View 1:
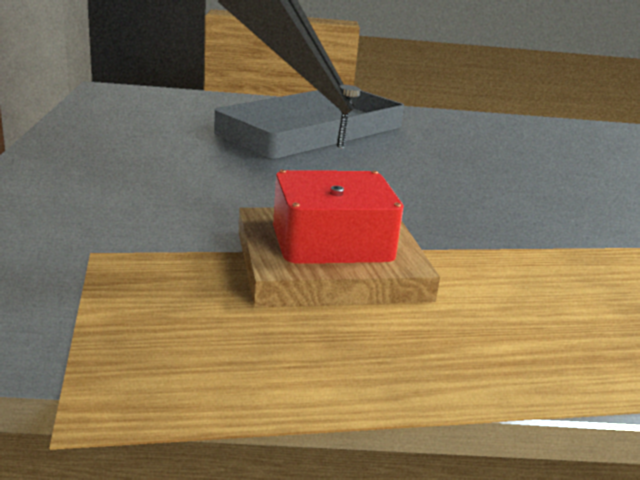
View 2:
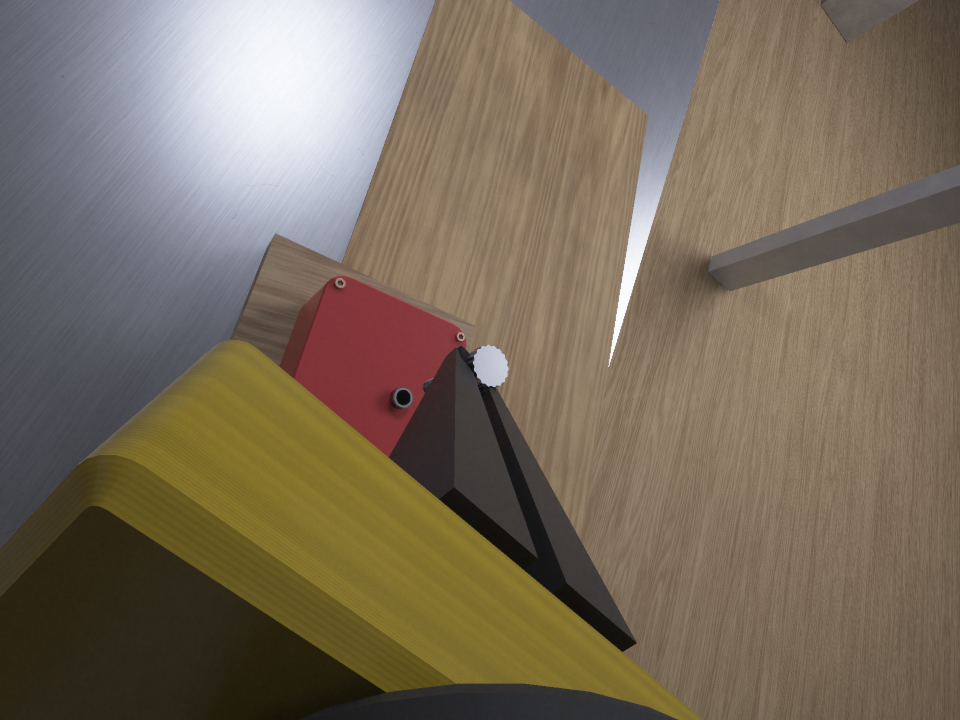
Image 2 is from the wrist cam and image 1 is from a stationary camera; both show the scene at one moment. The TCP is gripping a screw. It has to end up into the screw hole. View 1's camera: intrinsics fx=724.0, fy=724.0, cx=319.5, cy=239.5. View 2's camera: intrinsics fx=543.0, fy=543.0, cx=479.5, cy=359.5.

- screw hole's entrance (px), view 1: (337, 187)
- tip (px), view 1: (340, 146)
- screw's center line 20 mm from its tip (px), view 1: (344, 119)
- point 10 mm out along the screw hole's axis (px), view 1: (338, 174)
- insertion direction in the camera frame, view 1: [-0.08, 0.90, 0.44]
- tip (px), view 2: (428, 387)
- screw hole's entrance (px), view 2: (403, 397)
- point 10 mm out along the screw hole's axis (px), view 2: (413, 394)
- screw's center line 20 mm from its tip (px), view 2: (455, 378)
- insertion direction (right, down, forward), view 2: [-0.53, 0.17, 0.83]
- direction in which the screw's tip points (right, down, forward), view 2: [-0.56, 0.21, 0.80]
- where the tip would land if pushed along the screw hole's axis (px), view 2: (398, 396)
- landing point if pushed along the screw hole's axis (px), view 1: (336, 186)
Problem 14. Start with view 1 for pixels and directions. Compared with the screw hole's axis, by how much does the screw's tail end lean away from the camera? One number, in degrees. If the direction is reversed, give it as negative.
0
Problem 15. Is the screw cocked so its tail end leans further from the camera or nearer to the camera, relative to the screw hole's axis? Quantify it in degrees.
0 degrees
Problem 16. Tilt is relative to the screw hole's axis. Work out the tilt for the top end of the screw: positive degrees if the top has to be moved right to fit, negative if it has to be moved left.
-4°
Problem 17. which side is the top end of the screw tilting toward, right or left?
right
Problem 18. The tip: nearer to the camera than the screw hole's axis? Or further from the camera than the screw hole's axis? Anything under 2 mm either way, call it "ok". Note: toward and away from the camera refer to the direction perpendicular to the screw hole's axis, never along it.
further
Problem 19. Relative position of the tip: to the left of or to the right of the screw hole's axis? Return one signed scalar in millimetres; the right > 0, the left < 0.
-1.0
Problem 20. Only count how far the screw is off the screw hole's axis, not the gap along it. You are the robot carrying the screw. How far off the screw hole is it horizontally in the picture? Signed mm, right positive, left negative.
-1.0 mm
